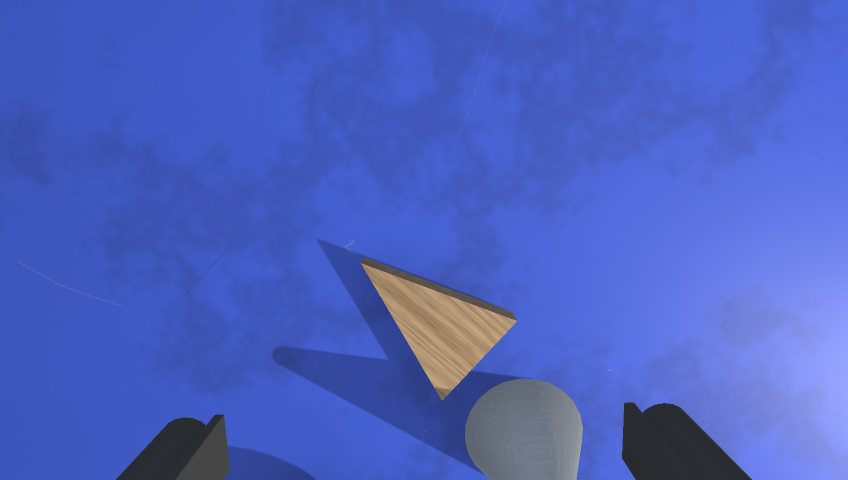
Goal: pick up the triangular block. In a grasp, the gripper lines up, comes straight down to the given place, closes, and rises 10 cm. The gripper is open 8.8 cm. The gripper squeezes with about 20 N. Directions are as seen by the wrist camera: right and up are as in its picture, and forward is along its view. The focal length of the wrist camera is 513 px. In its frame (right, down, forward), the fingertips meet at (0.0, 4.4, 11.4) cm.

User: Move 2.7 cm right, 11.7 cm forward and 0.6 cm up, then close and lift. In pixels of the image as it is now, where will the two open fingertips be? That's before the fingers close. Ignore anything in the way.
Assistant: (385, 326) and (580, 320)

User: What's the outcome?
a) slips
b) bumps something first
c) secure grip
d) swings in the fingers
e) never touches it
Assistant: c
